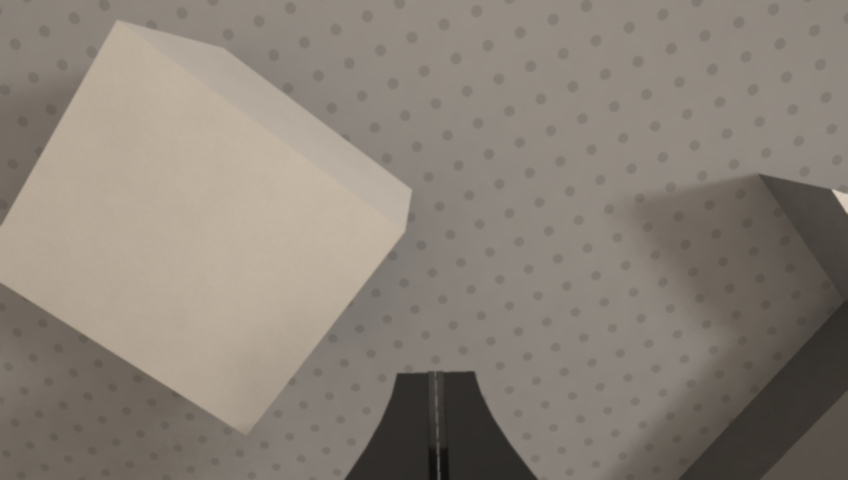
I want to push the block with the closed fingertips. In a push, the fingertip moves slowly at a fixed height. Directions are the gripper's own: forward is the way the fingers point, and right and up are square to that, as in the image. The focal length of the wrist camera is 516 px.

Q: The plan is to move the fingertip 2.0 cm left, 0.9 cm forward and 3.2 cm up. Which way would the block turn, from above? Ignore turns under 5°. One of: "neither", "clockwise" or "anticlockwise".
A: anticlockwise
